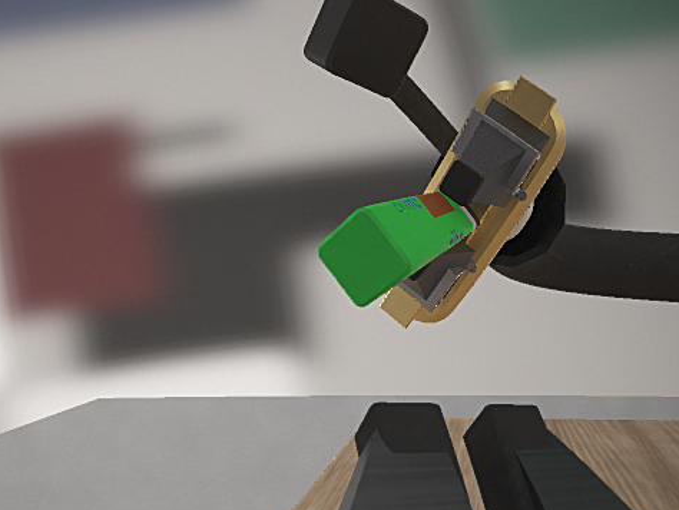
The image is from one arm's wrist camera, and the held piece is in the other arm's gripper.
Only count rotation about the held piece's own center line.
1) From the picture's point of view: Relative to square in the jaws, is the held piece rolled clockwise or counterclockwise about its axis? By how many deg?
clockwise, 17.2 degrees
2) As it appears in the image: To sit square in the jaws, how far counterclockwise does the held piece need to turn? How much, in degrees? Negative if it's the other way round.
17.2
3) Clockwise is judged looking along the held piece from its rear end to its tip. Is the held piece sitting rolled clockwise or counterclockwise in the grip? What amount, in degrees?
counterclockwise, 17.2 degrees
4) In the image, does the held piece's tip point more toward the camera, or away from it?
toward
